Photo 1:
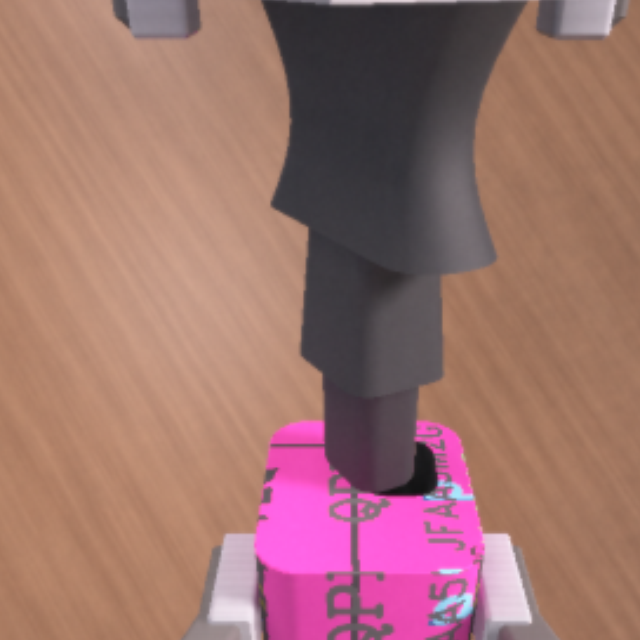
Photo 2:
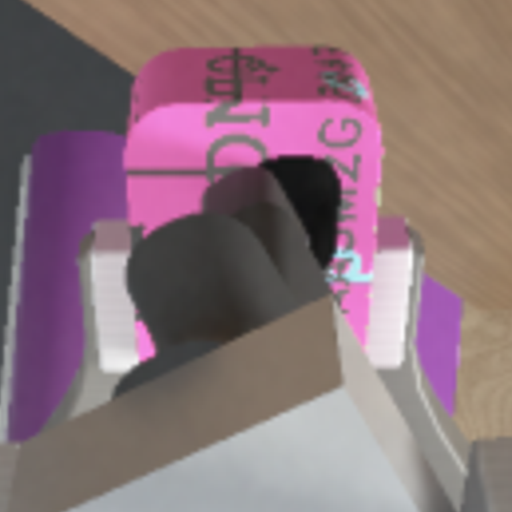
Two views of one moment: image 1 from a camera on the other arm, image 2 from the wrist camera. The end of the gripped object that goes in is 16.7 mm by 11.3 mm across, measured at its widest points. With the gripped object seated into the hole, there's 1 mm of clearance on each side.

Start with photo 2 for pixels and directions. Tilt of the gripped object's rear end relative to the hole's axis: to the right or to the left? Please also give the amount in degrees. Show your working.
Tip at (254, 221)
50 mm back along its center line: (264, 435)
If it were straight, that would be at (265, 435)
The difference has a component of 0.9 px to the left
At about 9.11 px/mm, that's 0.9 / 9.11 = 0.1 mm
Its rear end leans asin(0.1 / 50) = 0° that way
Answer: 0 degrees

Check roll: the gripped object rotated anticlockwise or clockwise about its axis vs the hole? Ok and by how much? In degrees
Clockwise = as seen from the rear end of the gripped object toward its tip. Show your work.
Across its tip, its midline runs from (221, 238) to (288, 203)
Matched to the hole, that would run from (216, 222) to (293, 220)
So it's rolled about 29° anticlockwise
Answer: anticlockwise, 29 degrees

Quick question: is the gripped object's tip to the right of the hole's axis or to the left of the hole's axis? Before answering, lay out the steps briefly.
Tip at (254, 221), hole at (291, 219)
Gap along the axis ≈ 0.2 mm
Pushed straight in, it lands at (254, 220)
Its miss has a component of 36.9 px to the left
Scale that way ≈ 7.17 px/mm
Offset = 36.9 / 7.17 = 5.1 mm
Answer: left
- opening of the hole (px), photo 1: (397, 466)
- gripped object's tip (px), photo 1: (367, 466)
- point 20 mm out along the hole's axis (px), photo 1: (403, 354)
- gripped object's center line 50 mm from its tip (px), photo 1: (374, 129)
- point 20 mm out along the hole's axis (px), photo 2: (298, 292)
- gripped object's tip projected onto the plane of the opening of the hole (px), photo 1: (367, 467)
